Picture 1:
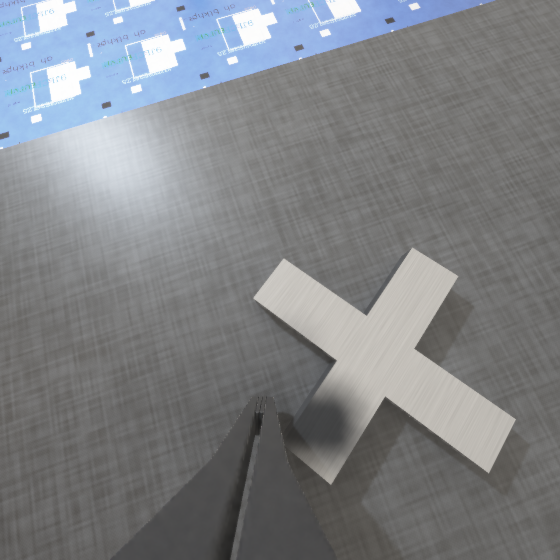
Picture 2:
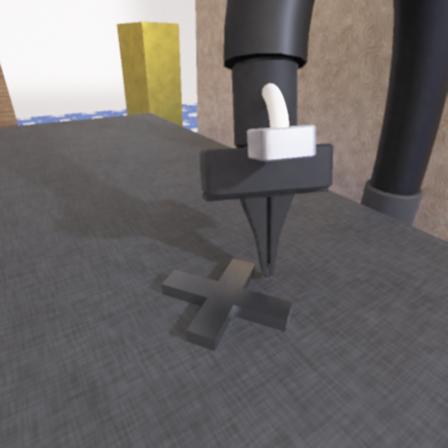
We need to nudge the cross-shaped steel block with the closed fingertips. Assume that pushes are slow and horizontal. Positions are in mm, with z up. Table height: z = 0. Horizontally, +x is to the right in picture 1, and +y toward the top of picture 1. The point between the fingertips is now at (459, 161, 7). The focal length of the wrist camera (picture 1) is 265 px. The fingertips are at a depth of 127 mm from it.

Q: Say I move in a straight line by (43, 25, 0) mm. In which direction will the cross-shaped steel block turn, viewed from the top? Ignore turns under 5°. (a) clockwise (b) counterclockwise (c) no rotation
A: c
